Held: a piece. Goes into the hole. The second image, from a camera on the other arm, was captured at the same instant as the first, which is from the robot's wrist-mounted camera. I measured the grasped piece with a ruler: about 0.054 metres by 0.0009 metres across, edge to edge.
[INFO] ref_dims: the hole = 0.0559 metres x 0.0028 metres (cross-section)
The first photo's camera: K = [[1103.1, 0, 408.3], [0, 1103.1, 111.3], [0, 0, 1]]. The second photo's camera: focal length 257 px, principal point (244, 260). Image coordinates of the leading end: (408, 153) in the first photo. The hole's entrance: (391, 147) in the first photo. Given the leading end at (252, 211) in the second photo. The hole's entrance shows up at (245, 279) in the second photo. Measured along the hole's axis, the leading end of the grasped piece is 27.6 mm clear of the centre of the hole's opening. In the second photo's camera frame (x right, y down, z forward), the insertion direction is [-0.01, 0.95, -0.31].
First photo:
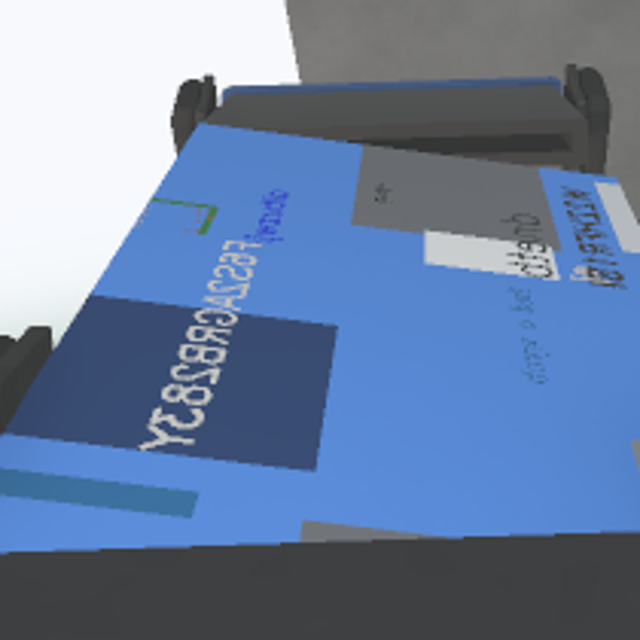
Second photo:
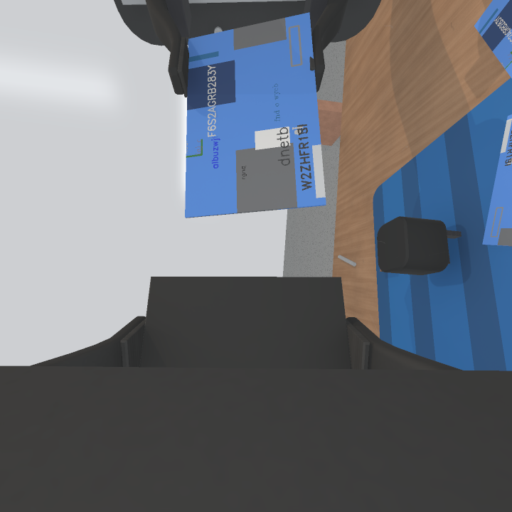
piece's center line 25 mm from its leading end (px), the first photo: (405, 230)
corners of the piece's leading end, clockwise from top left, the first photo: (210, 124), (605, 175), (603, 182), (209, 130)
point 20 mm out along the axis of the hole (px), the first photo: (391, 176)
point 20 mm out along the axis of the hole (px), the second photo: (245, 224)
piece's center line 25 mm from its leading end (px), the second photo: (250, 152)
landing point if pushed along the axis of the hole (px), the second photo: (252, 282)
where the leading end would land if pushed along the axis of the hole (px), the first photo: (406, 117)
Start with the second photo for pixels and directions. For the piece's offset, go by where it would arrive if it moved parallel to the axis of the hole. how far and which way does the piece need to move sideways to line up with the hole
2.4 mm left
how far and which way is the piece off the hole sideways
2.4 mm right
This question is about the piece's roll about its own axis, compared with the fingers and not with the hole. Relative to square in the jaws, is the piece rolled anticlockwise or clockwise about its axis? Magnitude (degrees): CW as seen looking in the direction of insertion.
9.2 degrees clockwise
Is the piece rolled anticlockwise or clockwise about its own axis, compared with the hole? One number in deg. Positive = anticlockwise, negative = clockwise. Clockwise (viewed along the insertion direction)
-9.3
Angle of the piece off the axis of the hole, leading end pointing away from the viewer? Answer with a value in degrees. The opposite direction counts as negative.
+7.6
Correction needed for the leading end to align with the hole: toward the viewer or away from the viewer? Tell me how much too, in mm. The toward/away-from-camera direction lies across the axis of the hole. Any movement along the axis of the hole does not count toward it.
4.7 mm toward
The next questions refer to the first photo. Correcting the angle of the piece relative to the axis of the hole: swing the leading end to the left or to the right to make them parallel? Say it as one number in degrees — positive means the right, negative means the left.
-1.4
